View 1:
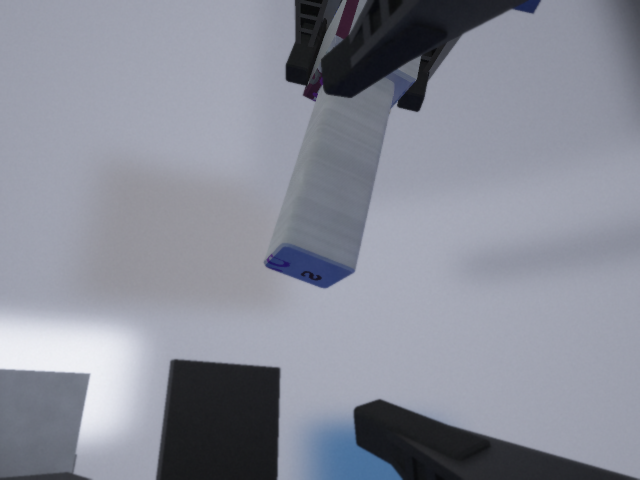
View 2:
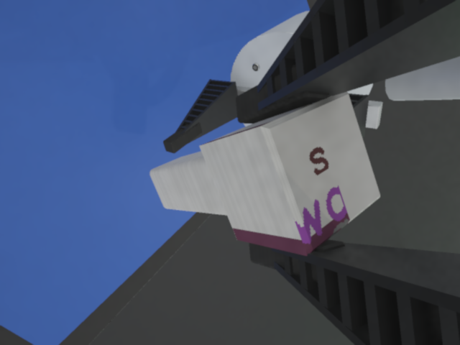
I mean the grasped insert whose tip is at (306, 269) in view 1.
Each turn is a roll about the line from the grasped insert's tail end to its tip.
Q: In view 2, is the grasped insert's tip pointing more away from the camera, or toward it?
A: Away

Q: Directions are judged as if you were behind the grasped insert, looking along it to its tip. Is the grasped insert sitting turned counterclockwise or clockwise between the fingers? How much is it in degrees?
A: 19.5° counterclockwise

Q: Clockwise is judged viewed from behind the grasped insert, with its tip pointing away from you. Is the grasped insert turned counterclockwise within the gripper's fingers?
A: Yes

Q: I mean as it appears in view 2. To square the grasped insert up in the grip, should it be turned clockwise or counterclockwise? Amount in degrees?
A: 19.5° clockwise
